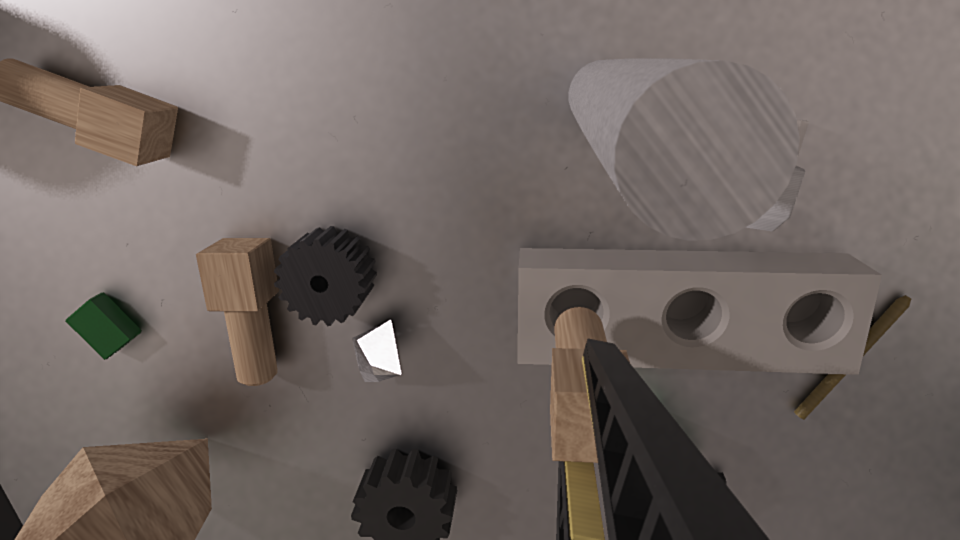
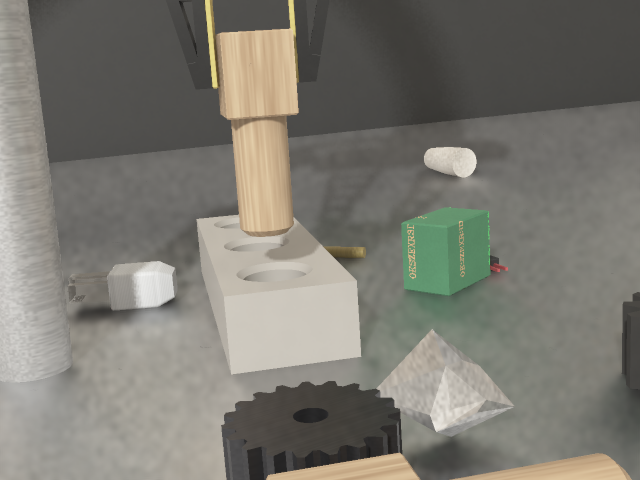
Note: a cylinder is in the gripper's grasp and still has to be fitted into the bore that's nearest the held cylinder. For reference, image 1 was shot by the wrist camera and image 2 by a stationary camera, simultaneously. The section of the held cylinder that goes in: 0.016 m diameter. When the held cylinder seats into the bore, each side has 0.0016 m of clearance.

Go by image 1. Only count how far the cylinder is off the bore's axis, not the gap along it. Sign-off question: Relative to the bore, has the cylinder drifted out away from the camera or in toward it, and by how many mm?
In toward the camera, 1.3 mm
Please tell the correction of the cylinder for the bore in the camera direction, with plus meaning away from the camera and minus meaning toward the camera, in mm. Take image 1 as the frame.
+1.3 mm
